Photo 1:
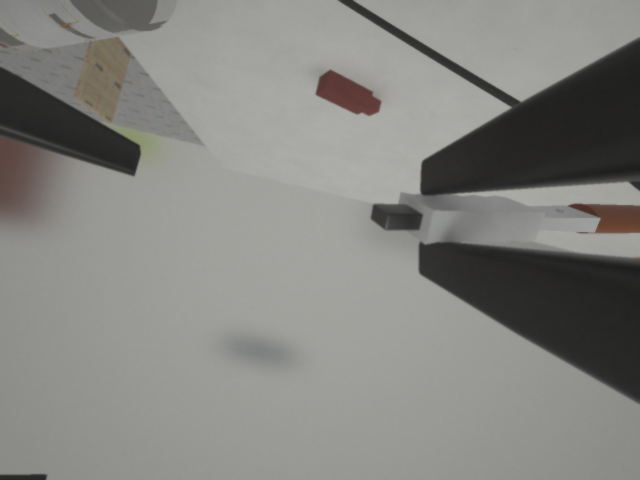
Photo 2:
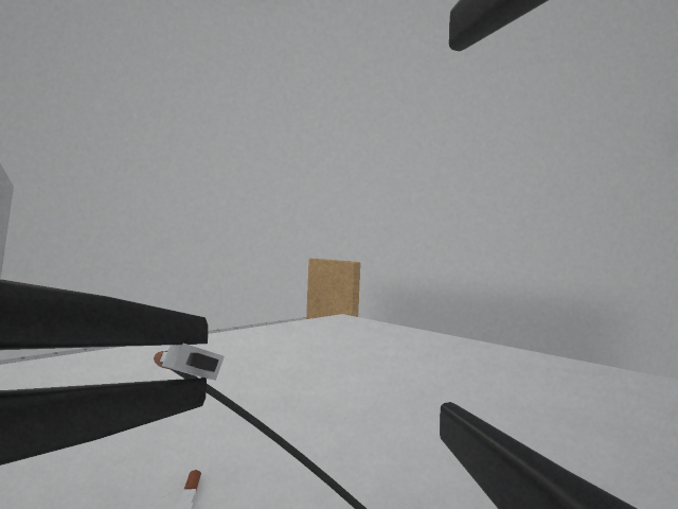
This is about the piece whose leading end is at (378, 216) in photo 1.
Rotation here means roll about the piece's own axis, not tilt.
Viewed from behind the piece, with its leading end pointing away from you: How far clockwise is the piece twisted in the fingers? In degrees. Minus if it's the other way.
-19
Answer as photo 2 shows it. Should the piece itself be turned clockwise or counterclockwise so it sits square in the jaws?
Counterclockwise
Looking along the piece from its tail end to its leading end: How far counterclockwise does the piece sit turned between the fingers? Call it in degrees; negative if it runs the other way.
19
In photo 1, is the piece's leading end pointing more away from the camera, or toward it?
Toward
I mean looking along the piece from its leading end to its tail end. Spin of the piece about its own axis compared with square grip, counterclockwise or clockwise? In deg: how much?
19 degrees clockwise
